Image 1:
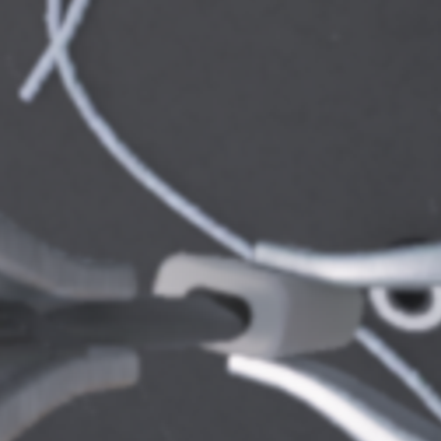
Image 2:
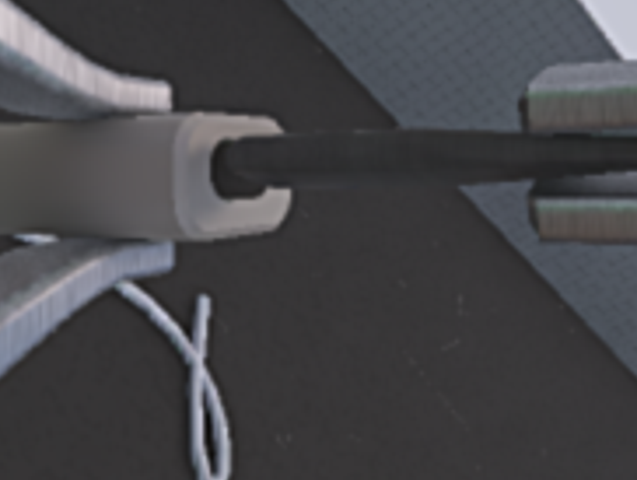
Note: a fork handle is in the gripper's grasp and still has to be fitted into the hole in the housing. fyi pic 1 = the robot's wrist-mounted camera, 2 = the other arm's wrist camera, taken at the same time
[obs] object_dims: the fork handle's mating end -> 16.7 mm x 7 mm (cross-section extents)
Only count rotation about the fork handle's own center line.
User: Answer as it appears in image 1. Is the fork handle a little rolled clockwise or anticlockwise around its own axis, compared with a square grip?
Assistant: Clockwise
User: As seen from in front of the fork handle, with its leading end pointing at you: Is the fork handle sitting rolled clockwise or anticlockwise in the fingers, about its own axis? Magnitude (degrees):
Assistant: 31° anticlockwise
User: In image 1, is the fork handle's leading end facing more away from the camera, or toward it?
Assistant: Away
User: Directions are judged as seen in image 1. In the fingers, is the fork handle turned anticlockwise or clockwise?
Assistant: Clockwise
